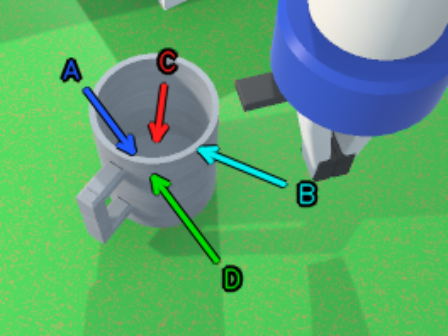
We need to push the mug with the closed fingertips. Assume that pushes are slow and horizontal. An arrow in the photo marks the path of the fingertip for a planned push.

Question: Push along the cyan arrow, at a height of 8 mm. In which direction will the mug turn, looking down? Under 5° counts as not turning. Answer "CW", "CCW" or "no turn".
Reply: CCW
